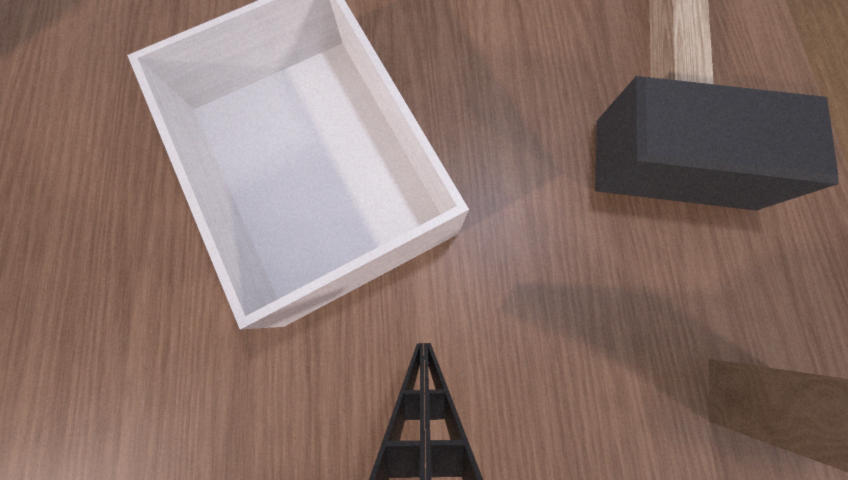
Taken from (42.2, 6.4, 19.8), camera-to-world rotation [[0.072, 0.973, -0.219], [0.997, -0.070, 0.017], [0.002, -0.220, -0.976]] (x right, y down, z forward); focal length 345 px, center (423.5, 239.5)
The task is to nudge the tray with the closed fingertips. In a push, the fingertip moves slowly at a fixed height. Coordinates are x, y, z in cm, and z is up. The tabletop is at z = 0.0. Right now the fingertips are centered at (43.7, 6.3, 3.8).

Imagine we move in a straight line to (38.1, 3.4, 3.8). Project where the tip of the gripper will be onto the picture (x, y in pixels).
(354, 234)

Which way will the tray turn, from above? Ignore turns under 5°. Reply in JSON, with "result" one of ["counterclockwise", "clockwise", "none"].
{"result": "none"}

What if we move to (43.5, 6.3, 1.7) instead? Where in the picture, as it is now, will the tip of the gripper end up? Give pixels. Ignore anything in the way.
(423, 343)

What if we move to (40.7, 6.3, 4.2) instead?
(419, 283)
